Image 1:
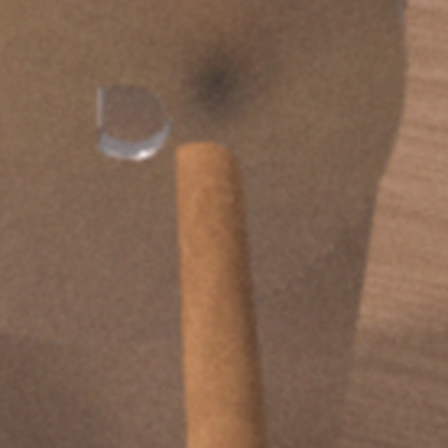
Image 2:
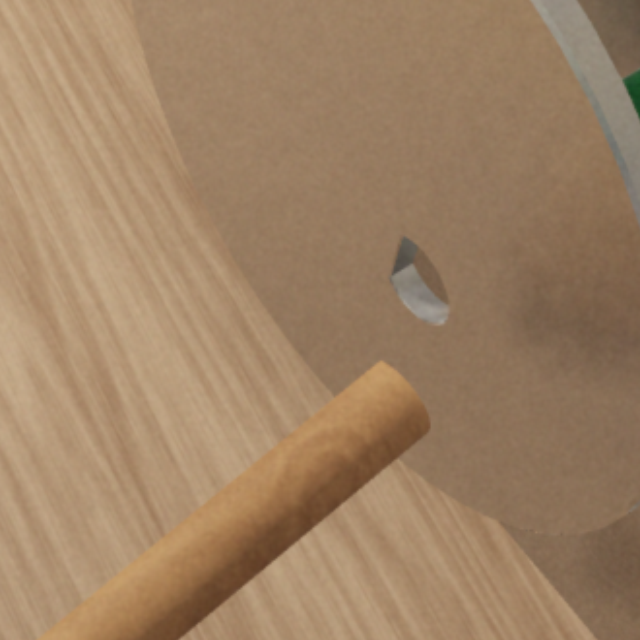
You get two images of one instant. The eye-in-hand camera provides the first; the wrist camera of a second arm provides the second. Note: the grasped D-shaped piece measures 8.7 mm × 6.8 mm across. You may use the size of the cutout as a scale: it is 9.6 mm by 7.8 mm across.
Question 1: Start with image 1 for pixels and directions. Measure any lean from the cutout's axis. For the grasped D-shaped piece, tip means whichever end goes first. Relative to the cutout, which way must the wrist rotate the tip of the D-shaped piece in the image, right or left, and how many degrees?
Right, 5.7 degrees
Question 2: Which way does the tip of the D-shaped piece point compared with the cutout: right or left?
Left
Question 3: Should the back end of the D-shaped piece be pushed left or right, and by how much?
Left, 5.7°
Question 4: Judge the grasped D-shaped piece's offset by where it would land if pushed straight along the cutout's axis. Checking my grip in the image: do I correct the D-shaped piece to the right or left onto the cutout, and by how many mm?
Left, 8.9 mm
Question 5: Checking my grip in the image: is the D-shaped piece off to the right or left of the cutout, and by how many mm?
Right, 8.9 mm
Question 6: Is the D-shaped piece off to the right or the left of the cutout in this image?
The right
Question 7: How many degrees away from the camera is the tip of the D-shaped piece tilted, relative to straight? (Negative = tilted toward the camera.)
-2.9°
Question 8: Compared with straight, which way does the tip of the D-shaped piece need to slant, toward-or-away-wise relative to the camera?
Away from the camera
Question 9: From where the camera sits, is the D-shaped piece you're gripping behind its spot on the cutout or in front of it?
In front
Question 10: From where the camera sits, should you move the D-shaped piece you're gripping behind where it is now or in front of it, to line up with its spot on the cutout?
Behind
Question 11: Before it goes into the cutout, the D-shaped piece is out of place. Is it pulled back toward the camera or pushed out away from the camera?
Pulled back
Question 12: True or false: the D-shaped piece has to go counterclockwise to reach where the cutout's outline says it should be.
False.
